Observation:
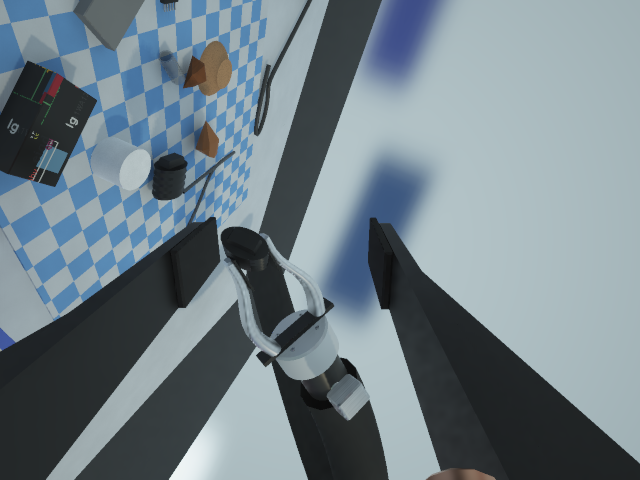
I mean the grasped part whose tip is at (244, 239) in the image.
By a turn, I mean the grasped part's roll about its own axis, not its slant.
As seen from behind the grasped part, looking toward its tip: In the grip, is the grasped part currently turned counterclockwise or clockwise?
clockwise

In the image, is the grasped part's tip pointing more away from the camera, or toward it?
toward
